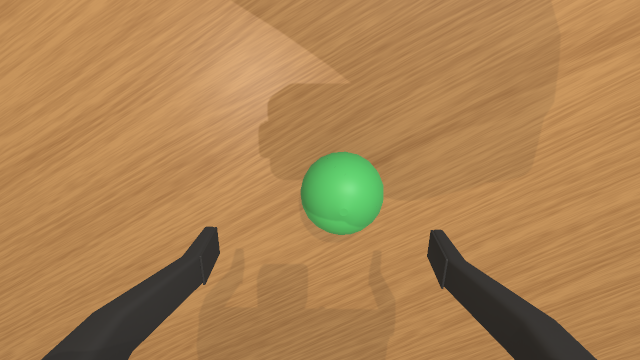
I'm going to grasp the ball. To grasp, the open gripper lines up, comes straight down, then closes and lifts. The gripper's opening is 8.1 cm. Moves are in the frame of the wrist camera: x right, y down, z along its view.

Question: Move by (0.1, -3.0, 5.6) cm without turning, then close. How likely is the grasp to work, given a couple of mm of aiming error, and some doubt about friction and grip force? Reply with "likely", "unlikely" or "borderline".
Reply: borderline

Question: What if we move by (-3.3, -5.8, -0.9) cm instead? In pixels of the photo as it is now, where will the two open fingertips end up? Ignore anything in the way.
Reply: (121, 84) and (344, 86)

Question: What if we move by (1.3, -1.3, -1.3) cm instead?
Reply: (244, 207) and (475, 210)
